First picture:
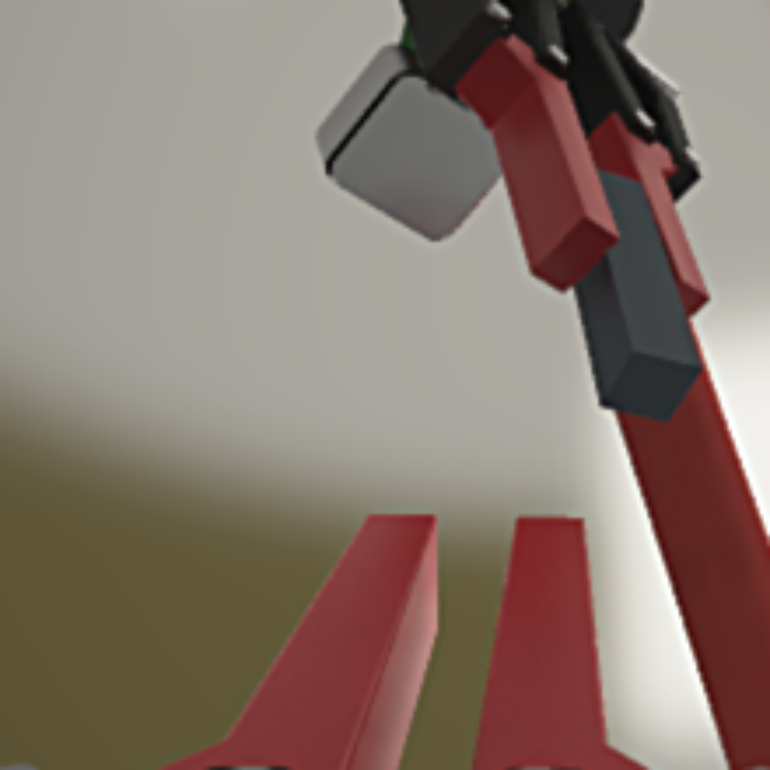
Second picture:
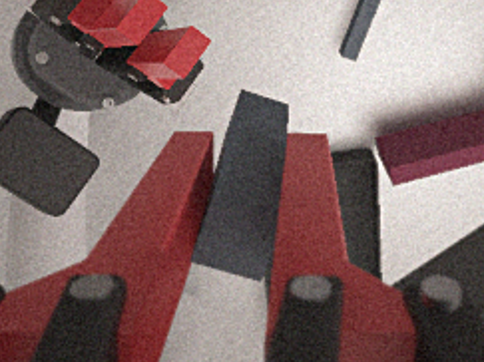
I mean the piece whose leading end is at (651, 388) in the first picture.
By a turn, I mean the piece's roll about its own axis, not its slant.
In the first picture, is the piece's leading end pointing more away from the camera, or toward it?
Toward

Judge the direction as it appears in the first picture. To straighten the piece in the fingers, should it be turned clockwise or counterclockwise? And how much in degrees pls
Clockwise, 18°

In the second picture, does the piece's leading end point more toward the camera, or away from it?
Away
